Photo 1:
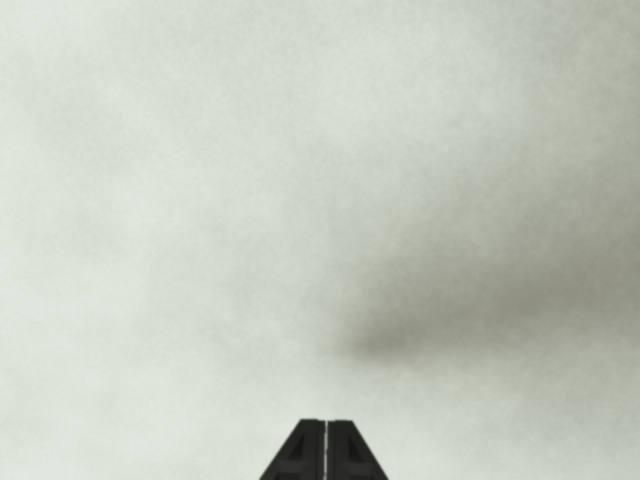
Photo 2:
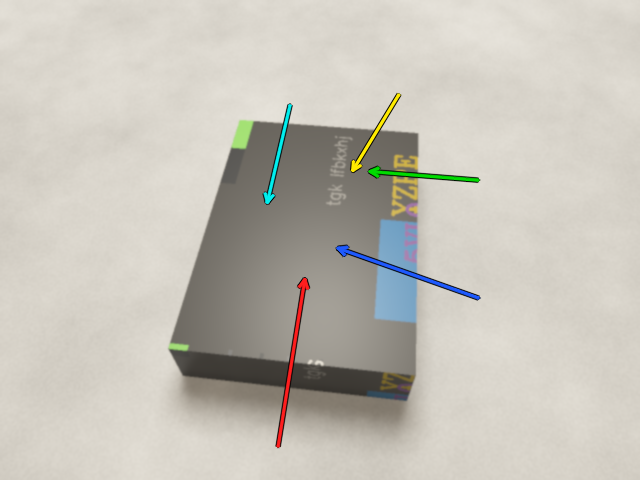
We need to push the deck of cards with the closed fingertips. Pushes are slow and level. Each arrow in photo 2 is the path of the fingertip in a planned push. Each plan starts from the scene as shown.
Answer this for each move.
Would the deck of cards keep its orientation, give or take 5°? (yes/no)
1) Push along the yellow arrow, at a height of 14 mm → yes
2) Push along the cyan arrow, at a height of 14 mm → no
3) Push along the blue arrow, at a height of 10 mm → yes
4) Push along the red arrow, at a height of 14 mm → yes
